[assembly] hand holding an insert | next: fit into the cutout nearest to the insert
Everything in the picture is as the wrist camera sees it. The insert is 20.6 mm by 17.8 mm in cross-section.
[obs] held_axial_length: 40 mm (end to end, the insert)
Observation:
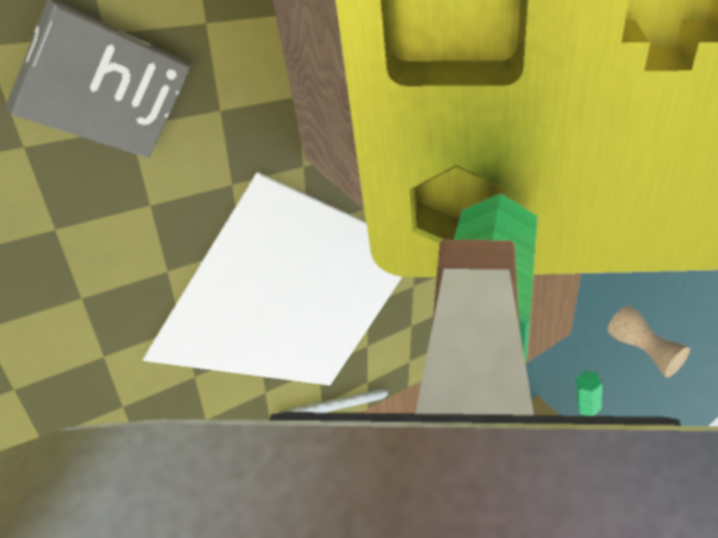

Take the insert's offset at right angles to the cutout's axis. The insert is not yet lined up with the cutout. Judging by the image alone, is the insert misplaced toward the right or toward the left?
Toward the right
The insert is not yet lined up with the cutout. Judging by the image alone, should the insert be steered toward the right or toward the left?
Toward the left
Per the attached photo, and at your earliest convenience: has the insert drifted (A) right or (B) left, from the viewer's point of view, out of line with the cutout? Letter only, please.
A
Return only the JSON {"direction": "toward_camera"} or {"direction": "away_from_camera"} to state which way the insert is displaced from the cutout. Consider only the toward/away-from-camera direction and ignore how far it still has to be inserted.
{"direction": "away_from_camera"}
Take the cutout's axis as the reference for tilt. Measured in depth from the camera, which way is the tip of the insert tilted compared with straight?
Away from the camera
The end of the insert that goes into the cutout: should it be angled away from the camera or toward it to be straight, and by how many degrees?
Toward the camera, 7°
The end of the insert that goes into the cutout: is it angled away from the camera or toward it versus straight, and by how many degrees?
Away from the camera, 7°
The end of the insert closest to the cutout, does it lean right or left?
It leans right.
